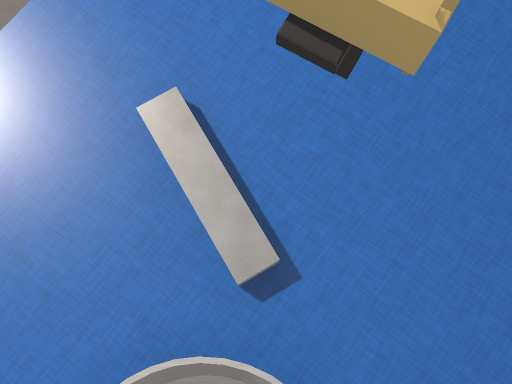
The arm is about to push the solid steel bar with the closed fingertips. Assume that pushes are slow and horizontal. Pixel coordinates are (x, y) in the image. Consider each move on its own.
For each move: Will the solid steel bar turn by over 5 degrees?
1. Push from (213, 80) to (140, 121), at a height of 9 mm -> Yes.
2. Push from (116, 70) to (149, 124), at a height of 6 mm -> No.
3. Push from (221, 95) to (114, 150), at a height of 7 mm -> Yes.
